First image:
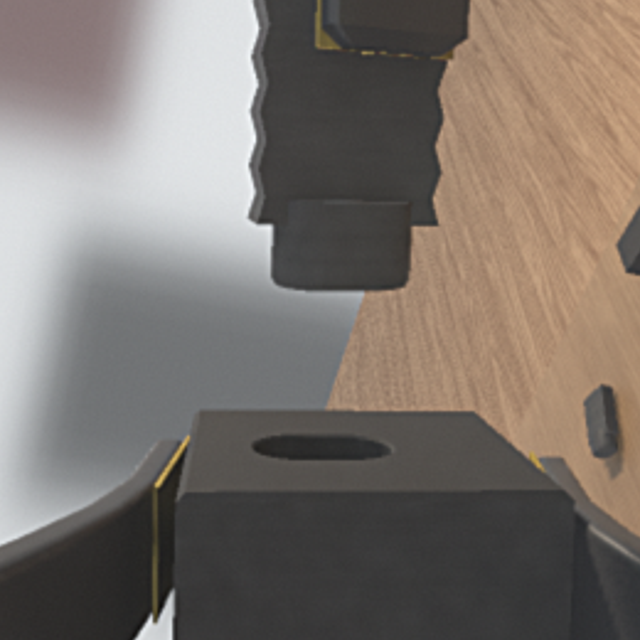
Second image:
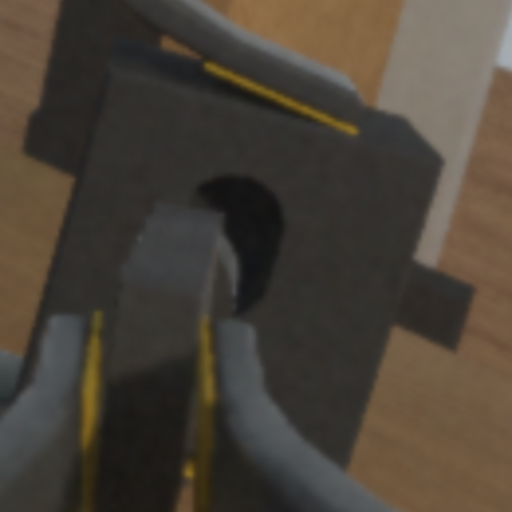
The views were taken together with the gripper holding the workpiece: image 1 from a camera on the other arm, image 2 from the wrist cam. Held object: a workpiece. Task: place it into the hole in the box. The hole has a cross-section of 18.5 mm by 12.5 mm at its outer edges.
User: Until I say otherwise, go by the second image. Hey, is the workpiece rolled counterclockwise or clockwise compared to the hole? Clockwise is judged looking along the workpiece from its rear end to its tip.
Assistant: counterclockwise

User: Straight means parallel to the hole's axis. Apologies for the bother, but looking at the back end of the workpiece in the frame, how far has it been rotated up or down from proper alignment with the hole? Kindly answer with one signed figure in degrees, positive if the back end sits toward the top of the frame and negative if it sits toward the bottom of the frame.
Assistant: +1.7°

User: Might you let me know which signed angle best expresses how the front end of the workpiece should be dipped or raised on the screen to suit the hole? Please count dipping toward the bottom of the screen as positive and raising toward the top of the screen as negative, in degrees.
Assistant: -1.7°

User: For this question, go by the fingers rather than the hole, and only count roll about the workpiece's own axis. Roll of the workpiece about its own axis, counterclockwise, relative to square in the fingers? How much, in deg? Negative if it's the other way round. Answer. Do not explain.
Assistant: -5.7

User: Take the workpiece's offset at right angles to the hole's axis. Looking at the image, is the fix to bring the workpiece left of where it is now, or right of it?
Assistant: The fix is to bring it right.

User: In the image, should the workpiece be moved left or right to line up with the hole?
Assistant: Right

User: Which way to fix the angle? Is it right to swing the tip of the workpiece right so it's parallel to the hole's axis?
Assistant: no

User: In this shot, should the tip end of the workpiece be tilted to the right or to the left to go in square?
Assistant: It should be tilted to the left.
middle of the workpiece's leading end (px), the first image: (340, 283)
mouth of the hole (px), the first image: (323, 446)
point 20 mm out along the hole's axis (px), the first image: (327, 297)
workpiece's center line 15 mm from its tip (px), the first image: (344, 164)
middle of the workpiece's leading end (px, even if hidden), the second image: (180, 296)
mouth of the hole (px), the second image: (224, 248)
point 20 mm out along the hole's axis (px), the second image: (232, 295)
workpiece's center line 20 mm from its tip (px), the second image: (163, 350)
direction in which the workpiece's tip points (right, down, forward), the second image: [0.12, -0.09, 0.99]
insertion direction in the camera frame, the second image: [0.03, -0.12, 0.99]
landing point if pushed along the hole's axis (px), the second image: (178, 243)
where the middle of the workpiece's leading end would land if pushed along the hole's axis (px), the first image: (335, 458)
